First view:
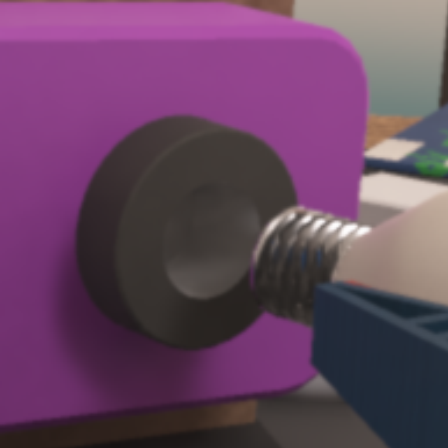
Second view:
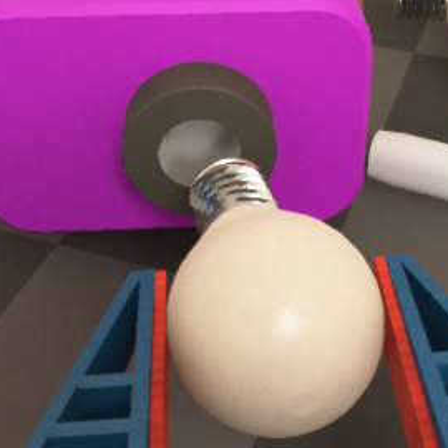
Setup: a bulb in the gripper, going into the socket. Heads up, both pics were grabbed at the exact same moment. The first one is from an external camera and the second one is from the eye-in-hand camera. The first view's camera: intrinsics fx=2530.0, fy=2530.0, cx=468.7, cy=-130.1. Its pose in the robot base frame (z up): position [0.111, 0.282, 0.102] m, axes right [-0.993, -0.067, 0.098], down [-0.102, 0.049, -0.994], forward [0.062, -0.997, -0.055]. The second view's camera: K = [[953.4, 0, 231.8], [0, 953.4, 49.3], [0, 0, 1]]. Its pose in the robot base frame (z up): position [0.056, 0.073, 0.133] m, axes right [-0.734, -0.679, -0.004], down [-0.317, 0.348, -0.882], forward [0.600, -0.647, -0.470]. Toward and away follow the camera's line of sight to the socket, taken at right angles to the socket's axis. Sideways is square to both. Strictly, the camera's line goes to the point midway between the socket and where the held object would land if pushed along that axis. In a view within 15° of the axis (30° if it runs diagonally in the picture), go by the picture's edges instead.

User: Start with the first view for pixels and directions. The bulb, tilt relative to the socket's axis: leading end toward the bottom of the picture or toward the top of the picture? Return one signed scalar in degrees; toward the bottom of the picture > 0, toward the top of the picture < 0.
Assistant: 3
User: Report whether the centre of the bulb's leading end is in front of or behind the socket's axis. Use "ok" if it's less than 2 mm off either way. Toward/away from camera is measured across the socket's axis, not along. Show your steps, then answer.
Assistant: The first view: leading end at [286, 261], socket at [211, 239]
The second view: leading end at [227, 189], socket at [199, 154]
Let g be the gap along the axis, d the offset away from the first view's camera, and s the offset downward in the first view
s ≈ -0.7 mm
In the first view it looks 9.5 mm out along the axis: 0.62 g + 0.78 d = 9.5
In the second view it looks 4.6 mm across the axis (right is positive): 0.94 d - 0.34 s = 4.6
Solving: g = 9.5 mm, d = 4.6 mm
=> behind
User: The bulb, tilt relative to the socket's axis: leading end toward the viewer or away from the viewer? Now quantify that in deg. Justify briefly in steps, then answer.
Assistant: If it were straight, the bulb would be seen about 40° from end-on
It's seen about 49° from end-on
Its back end leans 49 - 40 = 9° away from the viewer, so its leading end points toward the viewer
=> toward, 9°
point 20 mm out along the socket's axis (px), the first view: [310, 276]
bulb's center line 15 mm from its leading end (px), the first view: [378, 287]
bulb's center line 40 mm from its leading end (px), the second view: [289, 361]
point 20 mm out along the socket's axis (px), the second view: [201, 224]
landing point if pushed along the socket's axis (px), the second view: [225, 157]
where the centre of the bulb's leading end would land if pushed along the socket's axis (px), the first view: [241, 244]
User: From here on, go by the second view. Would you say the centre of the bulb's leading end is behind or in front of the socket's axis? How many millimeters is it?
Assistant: behind, 1.0 mm
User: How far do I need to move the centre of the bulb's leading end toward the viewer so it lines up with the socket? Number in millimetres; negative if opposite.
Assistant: 1.0
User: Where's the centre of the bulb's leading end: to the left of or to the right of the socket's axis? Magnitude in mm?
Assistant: right, 4.6 mm
